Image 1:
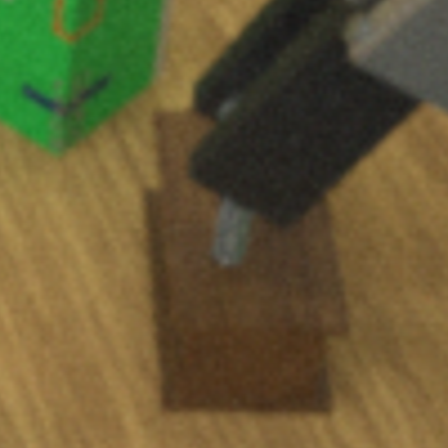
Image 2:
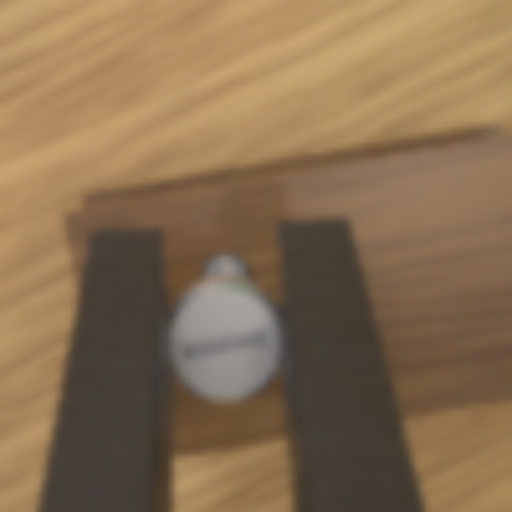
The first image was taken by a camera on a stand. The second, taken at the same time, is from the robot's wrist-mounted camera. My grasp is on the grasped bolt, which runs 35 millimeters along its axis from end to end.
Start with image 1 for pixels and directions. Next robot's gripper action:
It's lined up and straight, so push it straight in.
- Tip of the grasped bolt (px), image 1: (228,254)
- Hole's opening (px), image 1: (229,254)
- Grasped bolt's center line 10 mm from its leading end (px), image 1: (235,215)
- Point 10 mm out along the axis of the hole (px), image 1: (235,216)
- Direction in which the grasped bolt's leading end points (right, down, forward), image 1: [-0.07, 0.77, 0.63]
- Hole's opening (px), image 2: (225,280)
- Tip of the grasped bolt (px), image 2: (224,280)
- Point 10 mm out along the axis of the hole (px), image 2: (225,295)
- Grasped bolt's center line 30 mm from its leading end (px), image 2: (225,333)
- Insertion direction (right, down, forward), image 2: [-0.02, -0.09, 1.00]
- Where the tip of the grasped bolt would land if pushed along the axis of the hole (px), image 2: (224,280)
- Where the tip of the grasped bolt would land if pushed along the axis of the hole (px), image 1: (228,255)

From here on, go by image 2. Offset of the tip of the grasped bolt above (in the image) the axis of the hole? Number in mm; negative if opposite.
0.0
